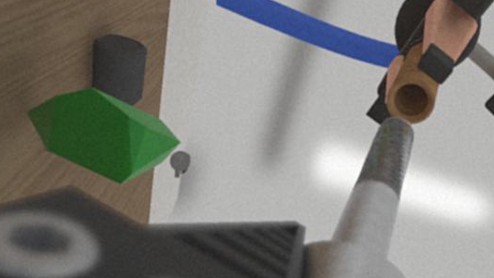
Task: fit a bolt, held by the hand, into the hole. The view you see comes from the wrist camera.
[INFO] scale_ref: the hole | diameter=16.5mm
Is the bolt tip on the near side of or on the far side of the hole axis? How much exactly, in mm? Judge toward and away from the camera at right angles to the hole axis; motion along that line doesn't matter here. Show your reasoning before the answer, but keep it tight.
Tip at (395, 133), hole at (410, 102)
Gap along the axis ≈ 24.6 mm
Pushed straight in, it lands at (404, 109)
Its miss has a component of 8.5 px to the far side
Scale that way ≈ 1.98 px/mm
Offset = 8.5 / 1.98 = 4.3 mm
Answer: Far side, 4.3 mm
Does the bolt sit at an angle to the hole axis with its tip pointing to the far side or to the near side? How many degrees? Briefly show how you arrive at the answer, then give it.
Tip at (395, 133)
50 mm back along its center line: (373, 203)
If it were straight, that would be at (368, 209)
The difference has a component of 7.4 px to the near side
At about 2.31 px/mm, that's 7.4 / 2.31 = 3.2 mm
Its rear end leans asin(3.2 / 50) = 4° that way, so its tip points to the far side
Answer: Far side, 4°
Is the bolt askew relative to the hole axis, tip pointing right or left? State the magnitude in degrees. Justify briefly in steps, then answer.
Tip at (395, 133)
50 mm back along its center line: (373, 203)
If it were straight, that would be at (368, 209)
The difference has a component of 3.1 px right
At about 3.18 px/mm, that's 3.1 / 3.18 = 1.0 mm
Its rear end leans asin(1.0 / 50) = 1° that way, so its tip points left
Answer: Left, 1°
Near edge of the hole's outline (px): (416, 86)
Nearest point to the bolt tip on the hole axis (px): (401, 126)
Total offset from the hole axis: 4.5 mm
